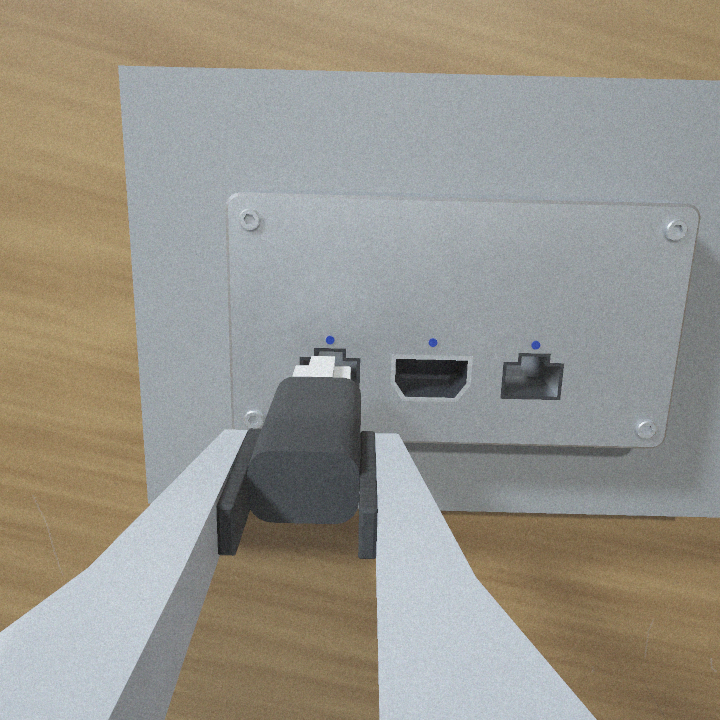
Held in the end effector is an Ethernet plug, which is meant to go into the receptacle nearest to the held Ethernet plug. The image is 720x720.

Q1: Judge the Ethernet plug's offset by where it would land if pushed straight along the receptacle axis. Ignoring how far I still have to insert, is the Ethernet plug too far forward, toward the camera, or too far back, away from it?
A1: It's too far forward.
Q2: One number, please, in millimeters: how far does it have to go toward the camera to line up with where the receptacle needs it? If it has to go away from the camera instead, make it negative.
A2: -2.6 mm
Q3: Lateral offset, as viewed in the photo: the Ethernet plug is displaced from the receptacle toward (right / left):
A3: Left
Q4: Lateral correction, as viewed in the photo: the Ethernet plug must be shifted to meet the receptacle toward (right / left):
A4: Right
